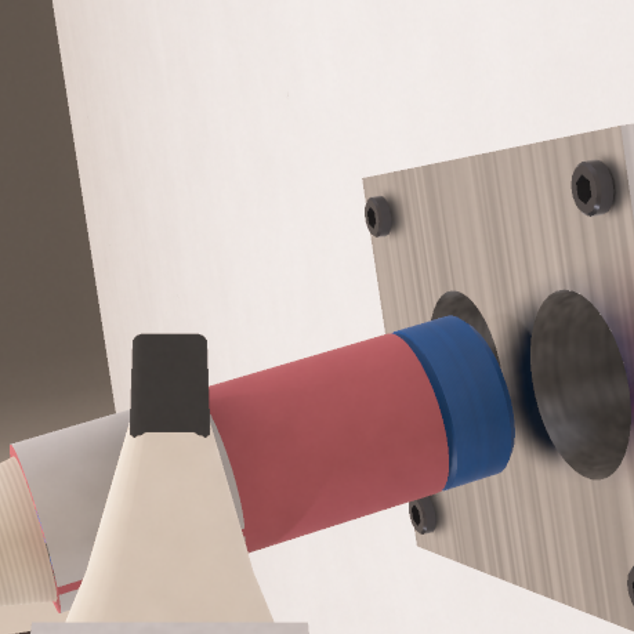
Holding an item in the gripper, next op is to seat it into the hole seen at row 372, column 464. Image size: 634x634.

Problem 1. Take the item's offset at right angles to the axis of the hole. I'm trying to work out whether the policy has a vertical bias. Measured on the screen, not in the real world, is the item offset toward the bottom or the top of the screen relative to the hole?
Bottom
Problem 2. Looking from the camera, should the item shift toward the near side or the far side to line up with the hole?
Far side
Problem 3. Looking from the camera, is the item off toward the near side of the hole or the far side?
Near side
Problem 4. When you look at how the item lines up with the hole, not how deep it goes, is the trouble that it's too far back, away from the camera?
No
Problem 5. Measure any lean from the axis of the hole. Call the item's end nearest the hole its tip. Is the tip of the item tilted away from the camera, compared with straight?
No
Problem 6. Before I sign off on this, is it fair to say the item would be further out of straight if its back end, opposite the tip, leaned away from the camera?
Yes
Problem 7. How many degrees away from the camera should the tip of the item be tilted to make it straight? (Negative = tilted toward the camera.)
3°
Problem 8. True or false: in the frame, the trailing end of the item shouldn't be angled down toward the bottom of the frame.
True
